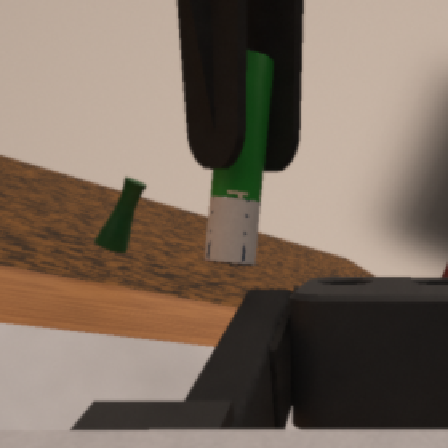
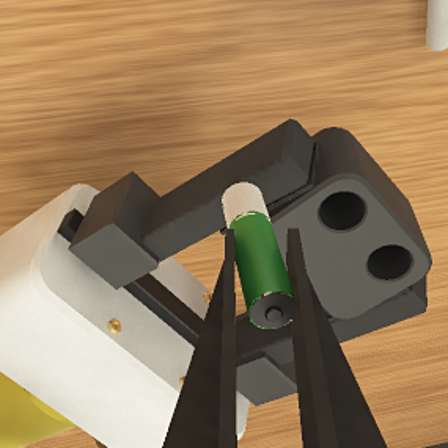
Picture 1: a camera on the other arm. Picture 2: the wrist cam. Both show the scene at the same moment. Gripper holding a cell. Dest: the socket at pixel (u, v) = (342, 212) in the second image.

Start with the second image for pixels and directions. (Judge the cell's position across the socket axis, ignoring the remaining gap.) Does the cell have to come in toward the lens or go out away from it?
out
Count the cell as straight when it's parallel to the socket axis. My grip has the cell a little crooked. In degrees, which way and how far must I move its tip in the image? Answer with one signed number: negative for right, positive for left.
-7.4°
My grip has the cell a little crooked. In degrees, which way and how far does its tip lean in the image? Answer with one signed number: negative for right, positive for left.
7.4°
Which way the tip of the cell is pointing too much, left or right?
It points too much to the left.
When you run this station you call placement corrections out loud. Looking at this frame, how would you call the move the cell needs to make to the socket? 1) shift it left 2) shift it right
2
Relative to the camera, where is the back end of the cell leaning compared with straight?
Away from the camera
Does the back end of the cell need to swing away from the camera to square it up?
No
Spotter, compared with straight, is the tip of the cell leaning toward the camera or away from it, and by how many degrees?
Toward the camera, 2.2°
